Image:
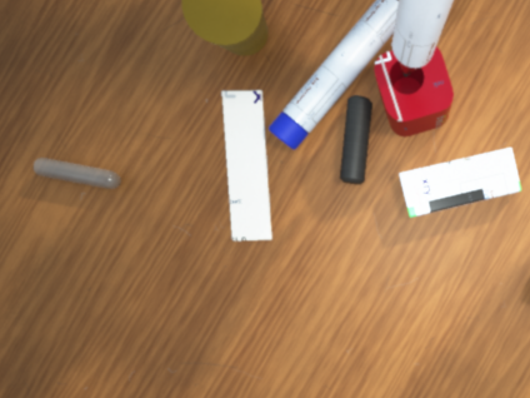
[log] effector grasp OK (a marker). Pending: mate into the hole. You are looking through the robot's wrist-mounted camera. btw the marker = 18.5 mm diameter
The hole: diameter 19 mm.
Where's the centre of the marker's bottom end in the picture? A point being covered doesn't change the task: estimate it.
[405, 74]
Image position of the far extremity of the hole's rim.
[405, 58]
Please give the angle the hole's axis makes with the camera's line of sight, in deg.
20.5°
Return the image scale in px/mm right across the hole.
1.8
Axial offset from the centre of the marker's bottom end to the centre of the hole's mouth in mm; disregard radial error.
10 mm
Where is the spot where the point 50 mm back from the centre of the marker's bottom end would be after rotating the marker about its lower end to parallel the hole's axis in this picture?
[402, 27]
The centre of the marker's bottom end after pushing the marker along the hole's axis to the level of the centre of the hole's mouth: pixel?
[406, 81]
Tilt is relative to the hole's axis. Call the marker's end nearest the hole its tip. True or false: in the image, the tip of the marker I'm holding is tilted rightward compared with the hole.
False
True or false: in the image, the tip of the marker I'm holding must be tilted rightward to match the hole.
True
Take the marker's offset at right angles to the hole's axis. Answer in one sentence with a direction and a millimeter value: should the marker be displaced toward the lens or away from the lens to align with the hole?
It should be displaced 3 mm away from the lens.
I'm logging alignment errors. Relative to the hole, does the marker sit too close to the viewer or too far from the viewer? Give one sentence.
It sits too close to the viewer.
